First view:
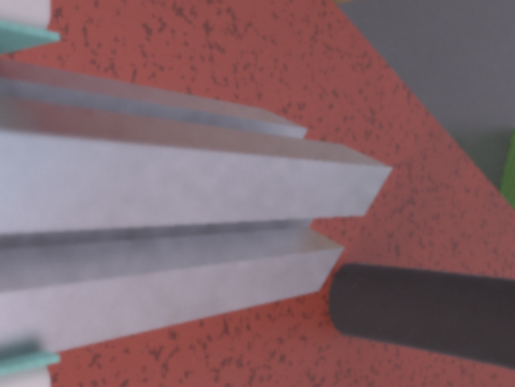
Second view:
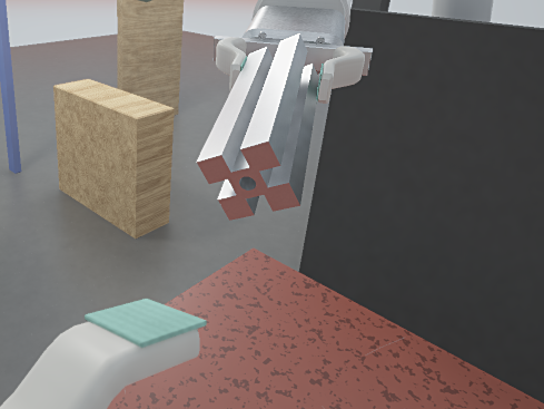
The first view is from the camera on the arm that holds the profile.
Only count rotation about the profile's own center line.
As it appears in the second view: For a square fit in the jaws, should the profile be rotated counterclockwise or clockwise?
Clockwise
